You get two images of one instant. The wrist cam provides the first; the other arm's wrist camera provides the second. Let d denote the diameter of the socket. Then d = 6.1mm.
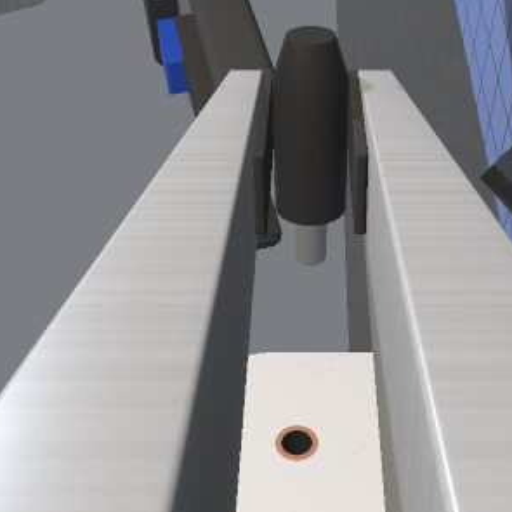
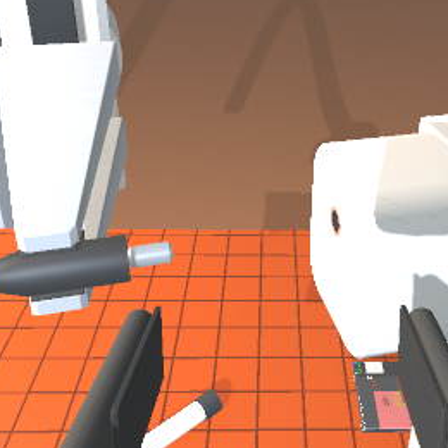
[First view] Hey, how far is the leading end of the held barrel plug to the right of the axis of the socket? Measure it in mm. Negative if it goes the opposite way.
2.7

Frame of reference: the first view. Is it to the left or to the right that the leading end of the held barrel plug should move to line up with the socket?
Left

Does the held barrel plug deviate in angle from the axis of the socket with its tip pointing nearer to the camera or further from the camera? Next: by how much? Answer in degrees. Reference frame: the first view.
0.0°
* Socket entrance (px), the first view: [296, 442]
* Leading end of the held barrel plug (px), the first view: [310, 259]
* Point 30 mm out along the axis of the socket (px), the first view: [295, 322]
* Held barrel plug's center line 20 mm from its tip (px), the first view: [310, 159]
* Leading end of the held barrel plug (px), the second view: [172, 251]
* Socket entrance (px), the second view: [335, 221]
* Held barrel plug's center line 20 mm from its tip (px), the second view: [91, 263]
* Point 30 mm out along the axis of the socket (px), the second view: [227, 236]
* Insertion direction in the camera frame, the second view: [0.96, -0.10, 0.27]
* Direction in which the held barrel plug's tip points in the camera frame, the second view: [0.96, -0.10, 0.27]
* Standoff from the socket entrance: 44.5 mm
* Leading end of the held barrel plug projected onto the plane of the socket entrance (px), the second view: [334, 228]
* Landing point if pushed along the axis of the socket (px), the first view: [310, 445]
